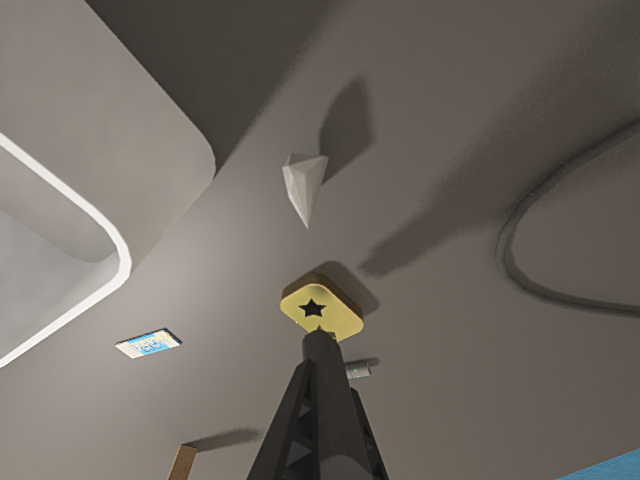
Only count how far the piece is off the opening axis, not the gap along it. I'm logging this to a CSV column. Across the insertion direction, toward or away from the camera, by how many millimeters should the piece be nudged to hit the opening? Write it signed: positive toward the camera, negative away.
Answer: 2.3
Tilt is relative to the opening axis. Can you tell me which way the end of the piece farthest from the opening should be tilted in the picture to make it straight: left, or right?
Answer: Left
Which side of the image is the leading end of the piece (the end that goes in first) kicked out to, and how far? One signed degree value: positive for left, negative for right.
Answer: 7°
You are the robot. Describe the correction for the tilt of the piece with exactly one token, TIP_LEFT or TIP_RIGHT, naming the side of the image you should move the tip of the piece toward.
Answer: TIP_RIGHT
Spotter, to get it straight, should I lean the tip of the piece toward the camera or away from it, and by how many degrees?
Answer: Toward the camera, 19°
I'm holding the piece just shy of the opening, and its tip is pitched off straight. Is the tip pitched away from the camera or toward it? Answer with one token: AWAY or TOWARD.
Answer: AWAY
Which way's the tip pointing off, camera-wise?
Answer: Away from the camera.
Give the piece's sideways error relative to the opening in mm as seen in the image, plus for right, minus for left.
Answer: +4.8 mm
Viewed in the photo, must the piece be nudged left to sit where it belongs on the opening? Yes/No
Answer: Yes
